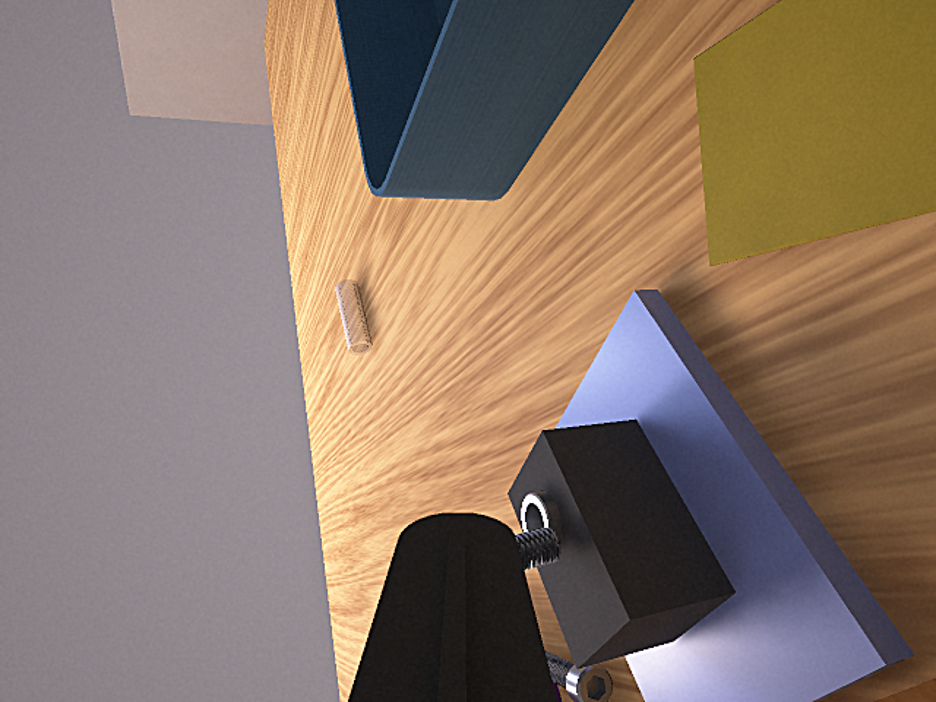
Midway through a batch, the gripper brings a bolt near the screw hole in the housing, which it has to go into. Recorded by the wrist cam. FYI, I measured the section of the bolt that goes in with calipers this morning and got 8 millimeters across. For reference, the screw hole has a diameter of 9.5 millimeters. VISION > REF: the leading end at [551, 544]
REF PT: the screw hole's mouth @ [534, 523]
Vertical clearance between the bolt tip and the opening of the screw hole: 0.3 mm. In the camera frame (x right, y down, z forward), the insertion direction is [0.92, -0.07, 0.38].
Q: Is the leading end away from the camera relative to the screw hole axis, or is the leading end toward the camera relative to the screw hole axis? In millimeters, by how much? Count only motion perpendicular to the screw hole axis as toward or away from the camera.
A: 7.0 mm toward
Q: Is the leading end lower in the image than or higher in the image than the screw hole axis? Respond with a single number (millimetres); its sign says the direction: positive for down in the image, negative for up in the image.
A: 5.2
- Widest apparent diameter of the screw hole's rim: 42 px
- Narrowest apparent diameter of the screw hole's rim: 18 px
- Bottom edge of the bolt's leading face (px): [556, 561]
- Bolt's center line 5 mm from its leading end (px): [532, 549]
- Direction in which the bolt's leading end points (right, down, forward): [0.91, -0.10, 0.40]
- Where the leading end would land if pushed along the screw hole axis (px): [553, 544]
